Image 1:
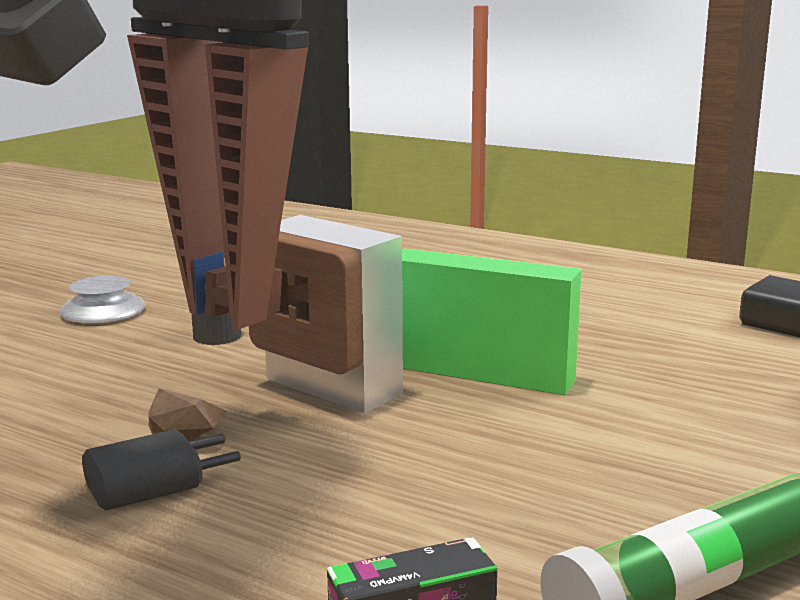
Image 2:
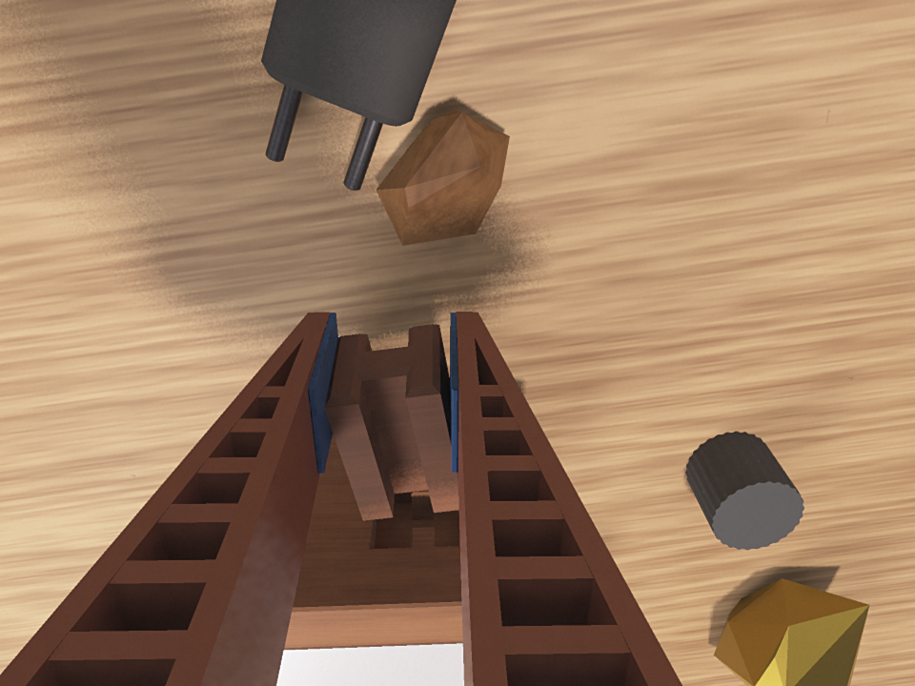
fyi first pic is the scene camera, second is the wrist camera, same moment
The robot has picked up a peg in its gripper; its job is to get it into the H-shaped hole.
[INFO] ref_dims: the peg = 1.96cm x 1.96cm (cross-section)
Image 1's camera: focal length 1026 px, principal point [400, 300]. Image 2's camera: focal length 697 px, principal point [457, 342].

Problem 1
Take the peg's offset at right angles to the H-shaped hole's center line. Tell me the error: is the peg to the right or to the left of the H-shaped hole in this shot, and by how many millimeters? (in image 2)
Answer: To the left, 1 millimeter

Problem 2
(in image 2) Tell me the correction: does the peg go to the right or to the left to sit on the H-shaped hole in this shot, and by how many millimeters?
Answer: To the right, 1 millimeter

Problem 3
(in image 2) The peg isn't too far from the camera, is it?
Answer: No, it isn't.

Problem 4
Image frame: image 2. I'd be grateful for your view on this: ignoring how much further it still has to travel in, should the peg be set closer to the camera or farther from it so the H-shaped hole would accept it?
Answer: farther

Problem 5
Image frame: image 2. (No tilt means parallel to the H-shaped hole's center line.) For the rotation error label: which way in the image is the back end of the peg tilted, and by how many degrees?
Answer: Left, 8.8°

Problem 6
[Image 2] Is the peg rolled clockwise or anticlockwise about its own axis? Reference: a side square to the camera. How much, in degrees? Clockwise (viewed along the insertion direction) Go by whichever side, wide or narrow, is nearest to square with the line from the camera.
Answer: Clockwise, 12.1°

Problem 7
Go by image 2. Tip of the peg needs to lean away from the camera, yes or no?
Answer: No
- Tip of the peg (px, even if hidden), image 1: [265, 285]
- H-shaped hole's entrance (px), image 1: [291, 296]
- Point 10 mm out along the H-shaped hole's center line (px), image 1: [276, 301]
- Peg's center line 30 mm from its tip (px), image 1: [223, 296]
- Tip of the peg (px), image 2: [415, 480]
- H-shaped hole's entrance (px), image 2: [422, 509]
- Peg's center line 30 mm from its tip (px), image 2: [386, 367]
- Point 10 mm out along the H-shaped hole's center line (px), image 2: [421, 475]
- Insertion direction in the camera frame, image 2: [-0.01, 0.86, 0.50]
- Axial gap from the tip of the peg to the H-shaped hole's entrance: 17 mm
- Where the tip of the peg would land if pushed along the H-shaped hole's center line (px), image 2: [417, 542]
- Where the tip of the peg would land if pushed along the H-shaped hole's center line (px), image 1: [292, 276]

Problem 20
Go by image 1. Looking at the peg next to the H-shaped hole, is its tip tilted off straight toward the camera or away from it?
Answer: Its tip is tilted off away from the camera.

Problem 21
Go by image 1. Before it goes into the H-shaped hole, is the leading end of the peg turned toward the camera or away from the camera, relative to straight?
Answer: away

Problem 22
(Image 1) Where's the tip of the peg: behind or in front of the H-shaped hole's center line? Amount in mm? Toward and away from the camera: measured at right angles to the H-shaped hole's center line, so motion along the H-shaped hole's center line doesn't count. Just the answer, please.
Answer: In front, 5 mm

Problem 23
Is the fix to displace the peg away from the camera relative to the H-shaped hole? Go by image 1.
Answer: Yes

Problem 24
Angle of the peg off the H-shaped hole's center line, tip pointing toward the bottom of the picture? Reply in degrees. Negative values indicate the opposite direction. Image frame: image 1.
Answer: 2.4

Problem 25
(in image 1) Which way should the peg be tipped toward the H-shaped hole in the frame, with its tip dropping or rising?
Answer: rising
